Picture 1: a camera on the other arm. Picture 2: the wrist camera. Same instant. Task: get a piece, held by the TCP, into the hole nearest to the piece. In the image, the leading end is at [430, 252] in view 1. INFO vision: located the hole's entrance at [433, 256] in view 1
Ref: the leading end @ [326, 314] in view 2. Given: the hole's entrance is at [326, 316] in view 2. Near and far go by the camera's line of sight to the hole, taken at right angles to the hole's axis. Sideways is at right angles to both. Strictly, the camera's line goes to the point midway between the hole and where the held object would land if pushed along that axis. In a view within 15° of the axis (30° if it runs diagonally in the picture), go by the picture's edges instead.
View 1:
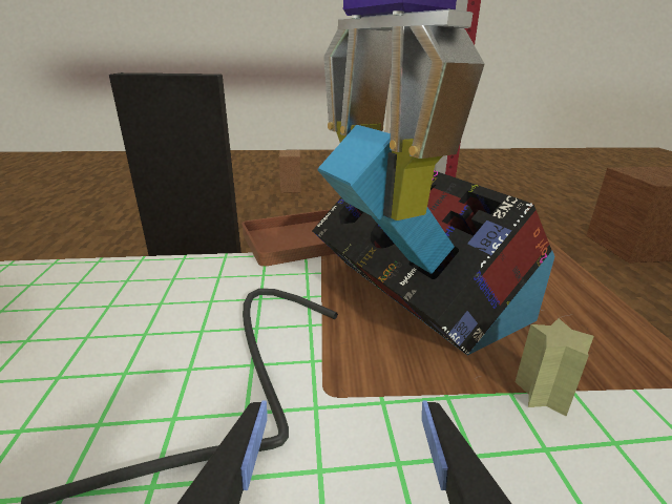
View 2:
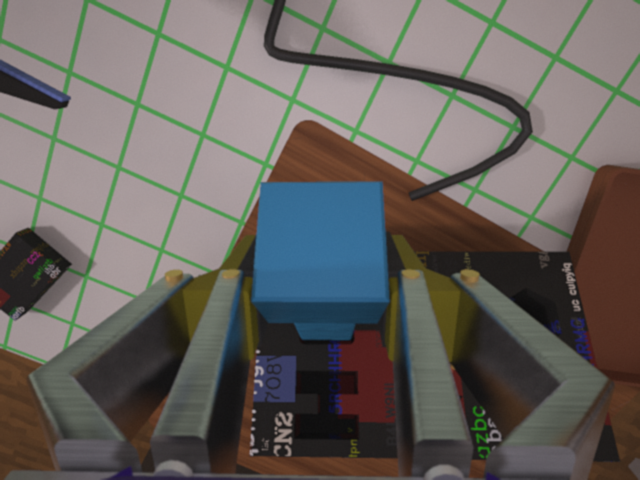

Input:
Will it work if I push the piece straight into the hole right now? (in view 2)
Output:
Yes. It's lined up and straight, so slide it straight in.
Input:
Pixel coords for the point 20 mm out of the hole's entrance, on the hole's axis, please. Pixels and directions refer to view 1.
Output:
[421, 241]
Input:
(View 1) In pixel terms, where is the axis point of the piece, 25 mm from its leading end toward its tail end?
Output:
[415, 233]
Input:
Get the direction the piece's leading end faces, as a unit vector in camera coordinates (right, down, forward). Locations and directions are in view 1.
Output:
[0.54, 0.53, 0.66]
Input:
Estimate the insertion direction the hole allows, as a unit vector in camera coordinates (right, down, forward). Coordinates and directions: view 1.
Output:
[0.54, 0.53, 0.66]
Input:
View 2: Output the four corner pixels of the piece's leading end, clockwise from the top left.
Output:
[302, 290], [350, 290], [351, 339], [300, 339]
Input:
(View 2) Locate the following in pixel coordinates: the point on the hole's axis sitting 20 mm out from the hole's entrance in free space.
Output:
[326, 308]
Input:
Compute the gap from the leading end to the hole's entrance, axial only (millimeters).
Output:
5.6
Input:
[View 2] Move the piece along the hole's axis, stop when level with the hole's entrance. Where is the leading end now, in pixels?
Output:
[326, 316]
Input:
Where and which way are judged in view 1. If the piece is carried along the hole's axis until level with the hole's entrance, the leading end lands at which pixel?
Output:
[433, 257]
